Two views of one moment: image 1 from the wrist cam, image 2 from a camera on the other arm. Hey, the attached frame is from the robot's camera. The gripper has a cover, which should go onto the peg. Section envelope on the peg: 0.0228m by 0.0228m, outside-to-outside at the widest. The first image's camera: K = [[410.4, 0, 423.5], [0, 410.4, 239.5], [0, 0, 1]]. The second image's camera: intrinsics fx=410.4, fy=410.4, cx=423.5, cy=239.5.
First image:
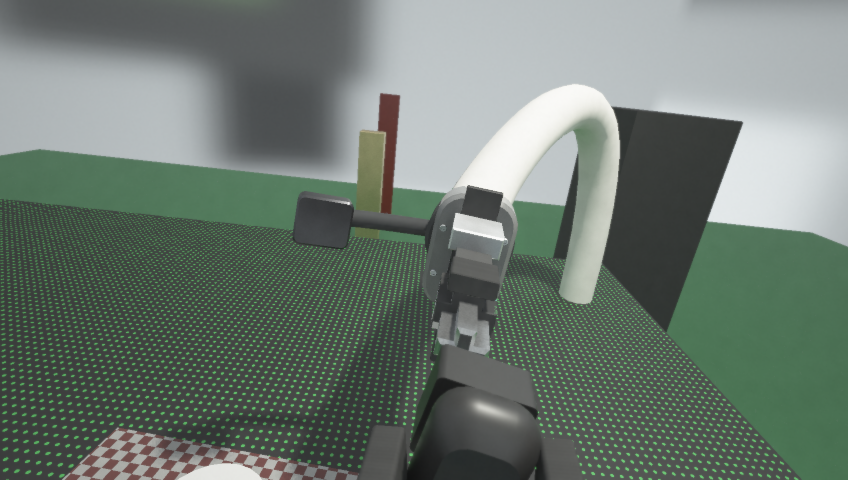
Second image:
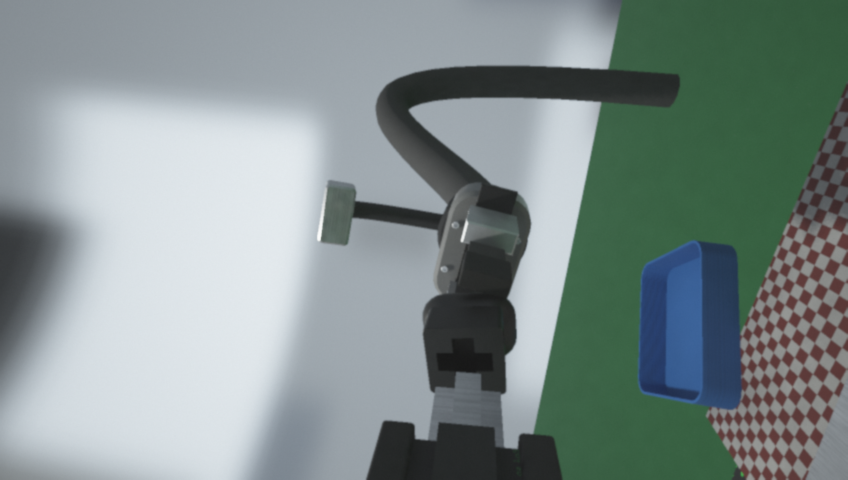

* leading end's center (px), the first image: (471, 392)
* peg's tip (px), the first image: (461, 354)
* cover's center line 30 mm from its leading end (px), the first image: (470, 462)
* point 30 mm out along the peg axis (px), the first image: (457, 402)
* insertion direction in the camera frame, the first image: [0.12, -0.30, 0.94]
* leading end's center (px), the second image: (464, 362)
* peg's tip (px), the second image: (467, 395)
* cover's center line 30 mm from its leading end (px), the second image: (469, 324)
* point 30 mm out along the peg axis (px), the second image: (469, 346)
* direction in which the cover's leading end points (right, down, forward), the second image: [-0.17, 0.34, -0.93]
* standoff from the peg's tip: 25.0 mm
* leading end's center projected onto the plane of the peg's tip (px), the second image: (462, 405)
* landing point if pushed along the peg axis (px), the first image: (472, 353)
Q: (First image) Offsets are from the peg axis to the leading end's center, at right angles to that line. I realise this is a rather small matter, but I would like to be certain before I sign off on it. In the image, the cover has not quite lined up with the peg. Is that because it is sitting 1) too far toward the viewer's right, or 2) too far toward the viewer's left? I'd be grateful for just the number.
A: 1
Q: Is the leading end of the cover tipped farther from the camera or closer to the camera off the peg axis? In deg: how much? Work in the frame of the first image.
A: closer, 2°
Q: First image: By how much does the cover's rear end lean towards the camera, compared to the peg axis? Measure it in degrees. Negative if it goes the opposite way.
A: -2
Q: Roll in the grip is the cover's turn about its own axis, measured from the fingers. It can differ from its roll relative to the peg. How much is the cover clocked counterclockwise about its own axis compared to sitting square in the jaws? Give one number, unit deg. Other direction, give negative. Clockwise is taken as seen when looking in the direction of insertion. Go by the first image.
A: -19
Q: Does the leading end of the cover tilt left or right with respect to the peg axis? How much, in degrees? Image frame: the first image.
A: 0°
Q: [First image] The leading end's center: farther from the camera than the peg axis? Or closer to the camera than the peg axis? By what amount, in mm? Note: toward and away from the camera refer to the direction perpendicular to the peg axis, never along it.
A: closer, 0.8 mm
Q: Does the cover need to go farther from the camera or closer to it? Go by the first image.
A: Farther from the camera, by 0.8 mm.
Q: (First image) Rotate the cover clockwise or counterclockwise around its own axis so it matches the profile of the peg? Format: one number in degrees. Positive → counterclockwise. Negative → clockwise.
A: 7
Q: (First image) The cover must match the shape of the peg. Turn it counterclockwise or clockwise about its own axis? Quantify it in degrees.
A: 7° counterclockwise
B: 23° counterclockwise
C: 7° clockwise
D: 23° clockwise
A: A
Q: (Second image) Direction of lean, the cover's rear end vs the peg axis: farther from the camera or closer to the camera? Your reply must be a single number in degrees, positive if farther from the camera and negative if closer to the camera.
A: 1
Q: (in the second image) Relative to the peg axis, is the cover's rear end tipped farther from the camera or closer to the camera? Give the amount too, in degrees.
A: farther, 1°
